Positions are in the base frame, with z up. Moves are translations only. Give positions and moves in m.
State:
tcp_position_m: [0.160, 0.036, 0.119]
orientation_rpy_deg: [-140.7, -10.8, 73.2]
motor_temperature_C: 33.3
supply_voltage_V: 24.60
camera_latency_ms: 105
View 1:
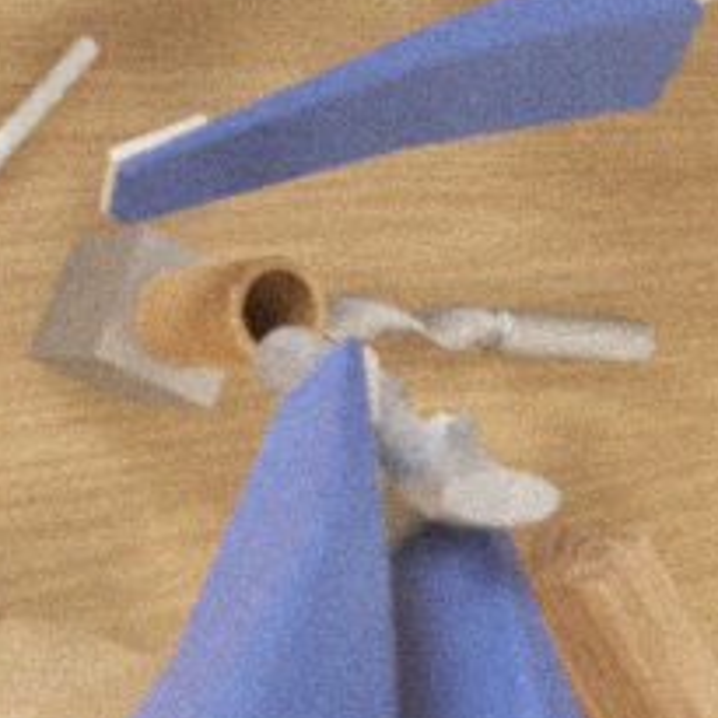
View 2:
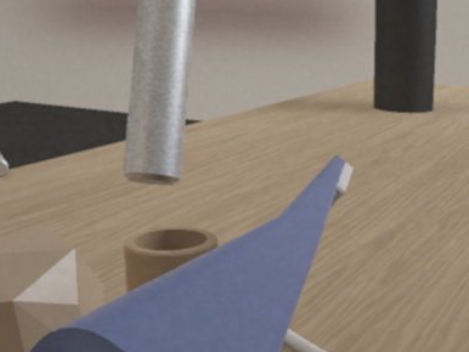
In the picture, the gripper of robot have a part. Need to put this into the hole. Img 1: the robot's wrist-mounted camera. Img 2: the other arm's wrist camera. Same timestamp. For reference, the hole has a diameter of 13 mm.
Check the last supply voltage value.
24.60 V
